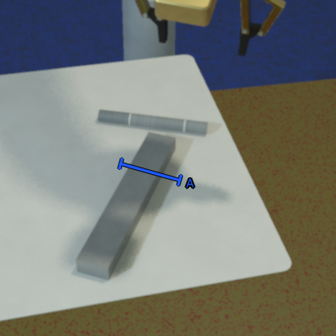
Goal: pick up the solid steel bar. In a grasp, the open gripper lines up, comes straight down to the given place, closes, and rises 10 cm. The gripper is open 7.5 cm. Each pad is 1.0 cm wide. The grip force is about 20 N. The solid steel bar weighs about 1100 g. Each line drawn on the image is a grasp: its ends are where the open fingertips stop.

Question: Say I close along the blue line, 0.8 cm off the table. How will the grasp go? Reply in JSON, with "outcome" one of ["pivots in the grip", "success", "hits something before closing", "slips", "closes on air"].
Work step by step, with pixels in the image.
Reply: Open fingertips: (120, 163) and (179, 180)
Way in: clear.
The fingers overlap it by 1.1 cm from their tips.
Width at the pads: 3.4 cm
Once gripped, the pads press on it head-on.
Weight: about 1100 g
Center of mass: (130, 198), 5.1 cm horizontally from the middle of where it's gripped
That's more twist than the pads can resist.
Answer: {"outcome": "pivots in the grip"}
